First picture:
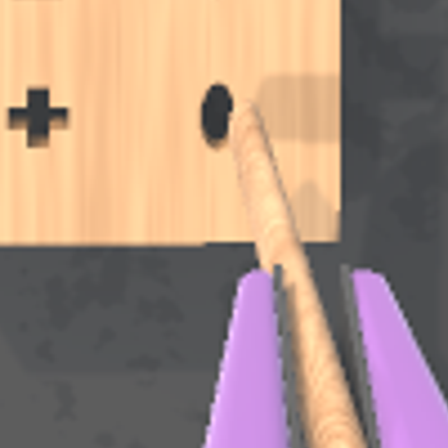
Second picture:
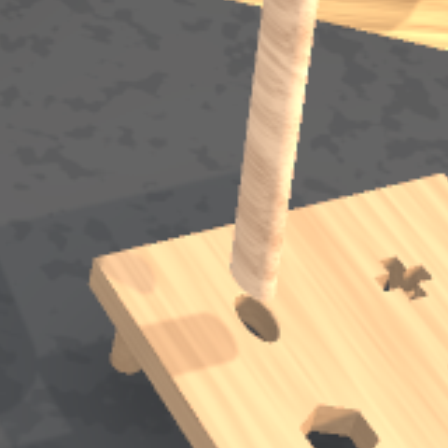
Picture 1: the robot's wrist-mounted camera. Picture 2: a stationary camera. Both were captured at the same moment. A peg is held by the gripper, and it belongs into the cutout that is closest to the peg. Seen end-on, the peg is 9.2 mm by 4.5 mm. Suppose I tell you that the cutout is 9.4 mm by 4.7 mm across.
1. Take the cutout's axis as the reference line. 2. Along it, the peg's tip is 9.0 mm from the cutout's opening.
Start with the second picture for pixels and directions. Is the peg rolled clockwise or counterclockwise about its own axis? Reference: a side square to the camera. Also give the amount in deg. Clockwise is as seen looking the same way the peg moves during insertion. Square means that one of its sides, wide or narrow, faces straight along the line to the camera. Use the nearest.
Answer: 35° counterclockwise
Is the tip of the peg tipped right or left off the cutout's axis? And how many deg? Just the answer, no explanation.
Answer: 6° right
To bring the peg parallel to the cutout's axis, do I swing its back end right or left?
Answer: right
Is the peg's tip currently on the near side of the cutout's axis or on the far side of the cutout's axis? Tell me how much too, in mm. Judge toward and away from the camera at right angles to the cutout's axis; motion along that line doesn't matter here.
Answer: 2.6 mm to the near side
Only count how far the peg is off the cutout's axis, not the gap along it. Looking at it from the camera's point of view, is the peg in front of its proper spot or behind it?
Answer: front
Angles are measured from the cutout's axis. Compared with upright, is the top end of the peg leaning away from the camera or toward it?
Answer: away
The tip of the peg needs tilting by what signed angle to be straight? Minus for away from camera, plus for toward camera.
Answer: -2°
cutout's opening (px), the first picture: (218,117)
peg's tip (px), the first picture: (245,131)
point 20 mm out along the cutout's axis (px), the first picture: (225,162)
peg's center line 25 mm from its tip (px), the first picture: (269,214)
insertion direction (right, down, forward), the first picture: [-0.01, -0.09, 1.00]
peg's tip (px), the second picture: (252,279)
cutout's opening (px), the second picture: (256,317)
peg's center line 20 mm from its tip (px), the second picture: (268,160)
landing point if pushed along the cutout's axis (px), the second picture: (239,326)
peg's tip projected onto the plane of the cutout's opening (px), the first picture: (241,112)
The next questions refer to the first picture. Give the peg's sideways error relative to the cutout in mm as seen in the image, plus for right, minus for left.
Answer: +3.2 mm
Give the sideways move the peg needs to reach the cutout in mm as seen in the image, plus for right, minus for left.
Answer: -3.2 mm
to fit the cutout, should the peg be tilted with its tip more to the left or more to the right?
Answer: right
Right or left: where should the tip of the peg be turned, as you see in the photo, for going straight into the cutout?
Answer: right
